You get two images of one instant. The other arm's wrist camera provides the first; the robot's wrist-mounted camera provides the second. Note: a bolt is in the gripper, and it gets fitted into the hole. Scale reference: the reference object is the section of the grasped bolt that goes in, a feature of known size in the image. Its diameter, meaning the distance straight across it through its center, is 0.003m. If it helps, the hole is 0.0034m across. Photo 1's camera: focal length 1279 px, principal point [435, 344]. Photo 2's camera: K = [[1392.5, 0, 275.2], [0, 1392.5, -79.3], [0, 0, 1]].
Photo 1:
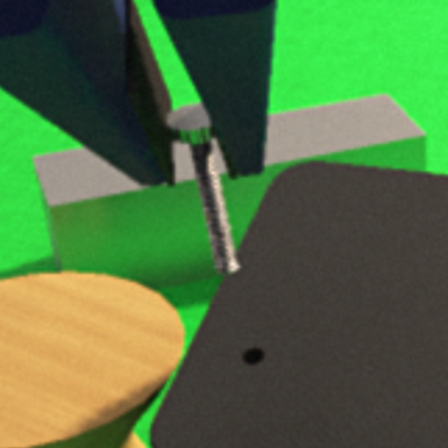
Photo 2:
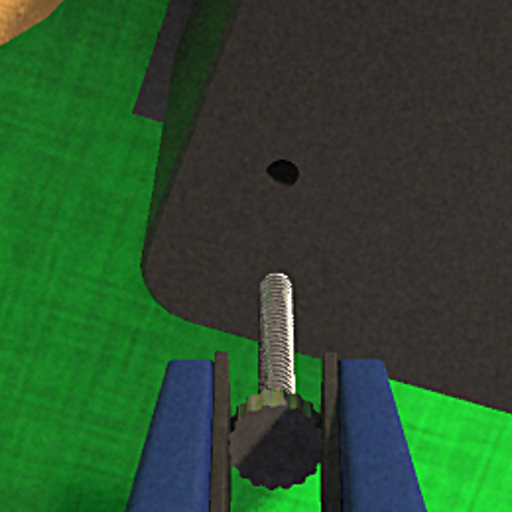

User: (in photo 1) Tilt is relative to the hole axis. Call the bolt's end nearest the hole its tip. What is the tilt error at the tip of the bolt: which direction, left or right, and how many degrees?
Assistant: Left, 2°

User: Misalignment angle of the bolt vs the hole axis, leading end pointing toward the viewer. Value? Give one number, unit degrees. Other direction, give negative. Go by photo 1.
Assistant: 8

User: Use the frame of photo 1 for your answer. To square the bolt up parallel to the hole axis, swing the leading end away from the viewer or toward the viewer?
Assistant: away

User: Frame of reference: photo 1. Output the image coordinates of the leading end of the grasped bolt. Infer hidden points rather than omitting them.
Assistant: [227, 268]

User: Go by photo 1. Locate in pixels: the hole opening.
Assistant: [253, 356]

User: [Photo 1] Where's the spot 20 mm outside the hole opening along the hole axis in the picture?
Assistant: [227, 258]

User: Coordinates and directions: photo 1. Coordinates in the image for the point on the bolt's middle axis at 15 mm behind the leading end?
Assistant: [206, 175]

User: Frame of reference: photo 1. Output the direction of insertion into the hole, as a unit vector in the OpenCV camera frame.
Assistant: [0.07, 0.67, 0.74]

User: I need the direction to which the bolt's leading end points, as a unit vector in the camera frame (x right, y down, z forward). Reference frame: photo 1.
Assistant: [0.07, 0.77, 0.63]

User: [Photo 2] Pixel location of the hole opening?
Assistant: [282, 174]

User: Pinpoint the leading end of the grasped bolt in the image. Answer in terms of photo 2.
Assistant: [276, 286]

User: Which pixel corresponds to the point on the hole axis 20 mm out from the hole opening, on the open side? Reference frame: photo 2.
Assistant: [280, 298]

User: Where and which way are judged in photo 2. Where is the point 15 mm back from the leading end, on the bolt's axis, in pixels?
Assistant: [276, 381]

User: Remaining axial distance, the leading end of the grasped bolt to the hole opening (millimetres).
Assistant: 18.3 mm

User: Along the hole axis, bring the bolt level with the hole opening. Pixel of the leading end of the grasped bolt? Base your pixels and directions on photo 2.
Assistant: [277, 174]

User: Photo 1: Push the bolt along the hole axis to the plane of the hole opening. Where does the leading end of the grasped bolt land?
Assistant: [250, 356]

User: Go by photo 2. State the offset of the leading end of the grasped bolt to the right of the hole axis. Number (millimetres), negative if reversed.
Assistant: -0.4

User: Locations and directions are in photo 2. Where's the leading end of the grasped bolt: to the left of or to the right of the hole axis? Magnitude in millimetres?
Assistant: 0.4 mm left
